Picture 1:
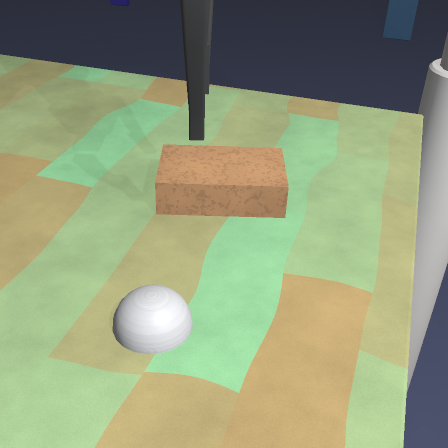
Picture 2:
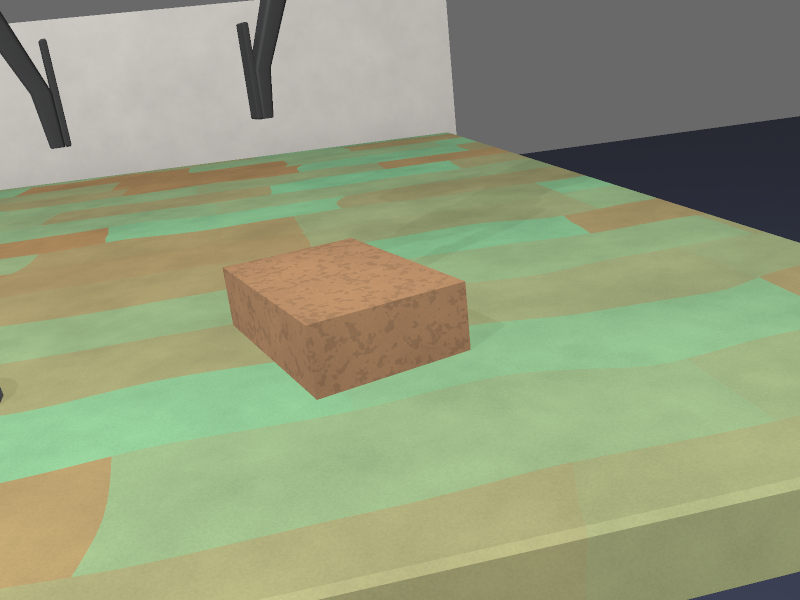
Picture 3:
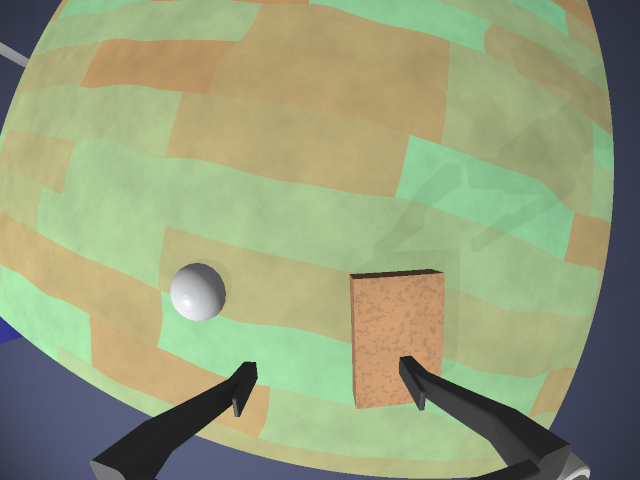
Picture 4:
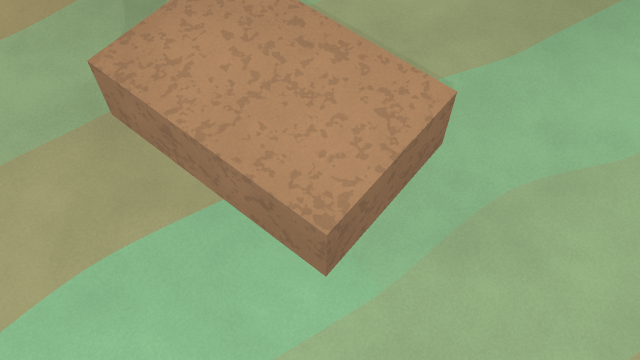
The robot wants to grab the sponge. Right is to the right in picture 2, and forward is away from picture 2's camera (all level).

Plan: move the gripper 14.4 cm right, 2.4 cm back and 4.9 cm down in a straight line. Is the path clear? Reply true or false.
true
